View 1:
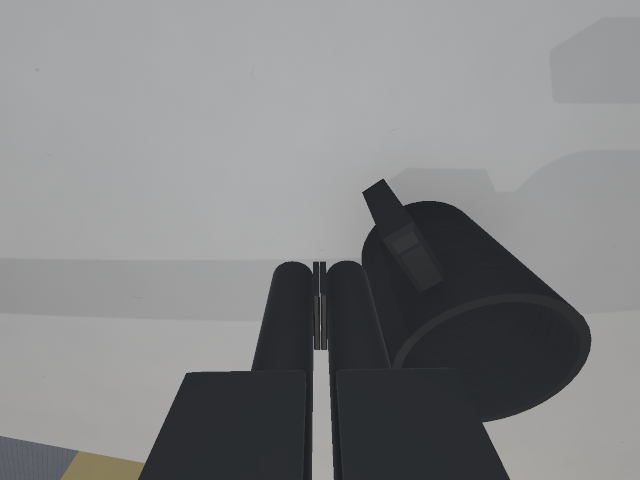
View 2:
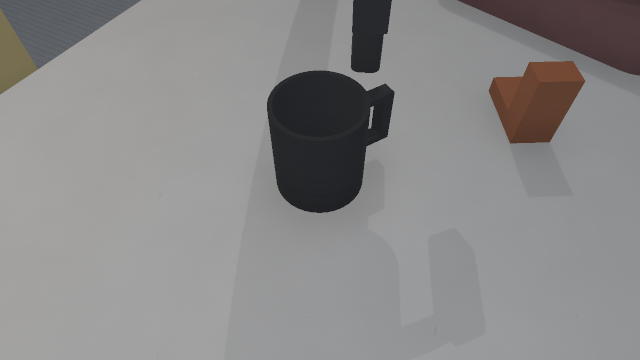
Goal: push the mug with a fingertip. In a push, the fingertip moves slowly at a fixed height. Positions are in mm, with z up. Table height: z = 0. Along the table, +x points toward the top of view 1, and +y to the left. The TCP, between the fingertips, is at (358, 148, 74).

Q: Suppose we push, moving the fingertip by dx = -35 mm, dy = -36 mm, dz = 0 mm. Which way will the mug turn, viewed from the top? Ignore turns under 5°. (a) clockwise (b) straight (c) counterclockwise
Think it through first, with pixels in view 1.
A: The push goes from (319, 288) to (408, 355).
In view 1, it goes mostly right.
The center of mass is at (434, 282). Projected to the push's height, it's at (469, 341).
The push's line passes below the center of mass.
Pushing right, below the center of mass, turns it counterclockwise.
Answer: c

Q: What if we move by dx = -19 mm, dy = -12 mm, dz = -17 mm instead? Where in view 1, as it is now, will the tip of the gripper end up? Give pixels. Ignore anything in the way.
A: (347, 299)

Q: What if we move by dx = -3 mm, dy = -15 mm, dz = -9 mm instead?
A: (359, 279)

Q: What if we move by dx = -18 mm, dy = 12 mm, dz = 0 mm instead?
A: (287, 326)
